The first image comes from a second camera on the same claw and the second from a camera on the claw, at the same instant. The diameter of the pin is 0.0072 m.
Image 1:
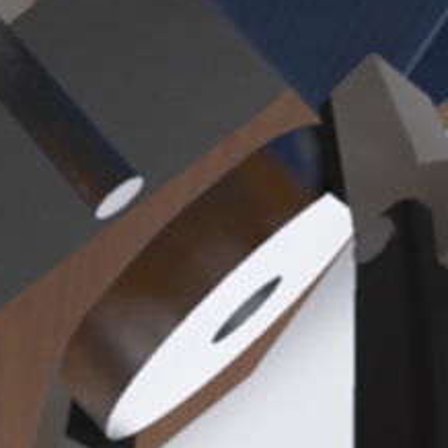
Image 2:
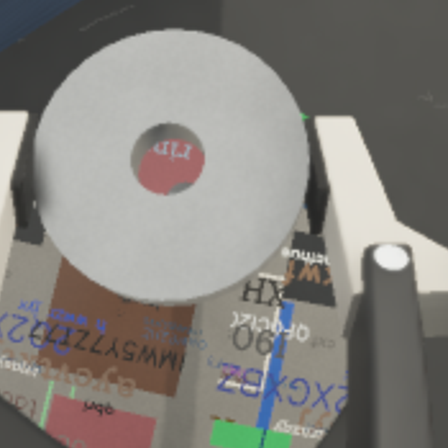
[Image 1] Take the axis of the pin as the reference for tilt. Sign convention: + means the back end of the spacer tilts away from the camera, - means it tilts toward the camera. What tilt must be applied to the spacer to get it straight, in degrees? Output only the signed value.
+2

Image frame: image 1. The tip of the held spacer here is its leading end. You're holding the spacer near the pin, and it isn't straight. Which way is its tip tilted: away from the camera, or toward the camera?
away

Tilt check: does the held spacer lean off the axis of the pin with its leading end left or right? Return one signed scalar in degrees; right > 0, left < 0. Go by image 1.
-3

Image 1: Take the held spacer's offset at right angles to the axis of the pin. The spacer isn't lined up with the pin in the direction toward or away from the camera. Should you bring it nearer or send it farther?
Nearer

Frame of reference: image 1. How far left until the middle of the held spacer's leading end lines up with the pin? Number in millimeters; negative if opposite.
2.4

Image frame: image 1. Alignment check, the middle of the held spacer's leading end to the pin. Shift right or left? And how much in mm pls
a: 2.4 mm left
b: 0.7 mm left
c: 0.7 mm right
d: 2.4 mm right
a
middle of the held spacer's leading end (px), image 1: (198, 259)
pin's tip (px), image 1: (119, 198)
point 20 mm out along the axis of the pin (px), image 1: (225, 320)
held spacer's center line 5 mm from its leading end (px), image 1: (226, 288)
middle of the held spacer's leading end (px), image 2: (173, 172)
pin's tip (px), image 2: (185, 201)
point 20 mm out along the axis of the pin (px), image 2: (181, 171)
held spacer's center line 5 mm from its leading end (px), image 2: (170, 164)
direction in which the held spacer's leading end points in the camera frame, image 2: [0.16, 0.31, 0.94]
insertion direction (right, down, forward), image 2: [0.10, 0.31, 0.95]
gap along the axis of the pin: 12.1 mm
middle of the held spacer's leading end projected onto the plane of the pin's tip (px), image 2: (176, 190)
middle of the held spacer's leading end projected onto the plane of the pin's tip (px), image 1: (135, 187)

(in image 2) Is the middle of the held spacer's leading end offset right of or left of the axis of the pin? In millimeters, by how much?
1.6 mm left

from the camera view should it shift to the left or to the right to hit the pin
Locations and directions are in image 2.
to the right
